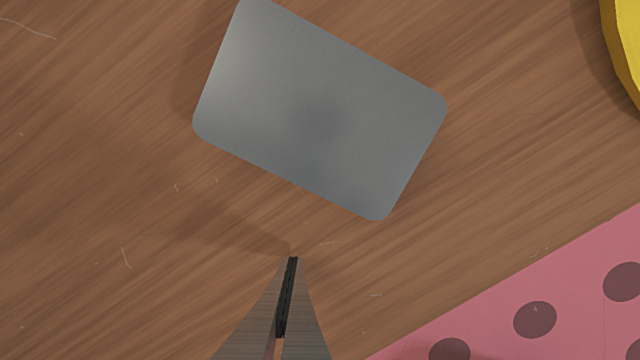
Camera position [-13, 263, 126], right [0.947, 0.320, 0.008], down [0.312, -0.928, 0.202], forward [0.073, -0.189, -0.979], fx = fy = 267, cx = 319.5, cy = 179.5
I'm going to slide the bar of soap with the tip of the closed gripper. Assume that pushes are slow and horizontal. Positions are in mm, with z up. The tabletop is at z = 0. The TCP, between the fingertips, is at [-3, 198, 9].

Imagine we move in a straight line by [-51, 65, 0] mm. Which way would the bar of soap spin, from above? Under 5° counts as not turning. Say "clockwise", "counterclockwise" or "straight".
clockwise
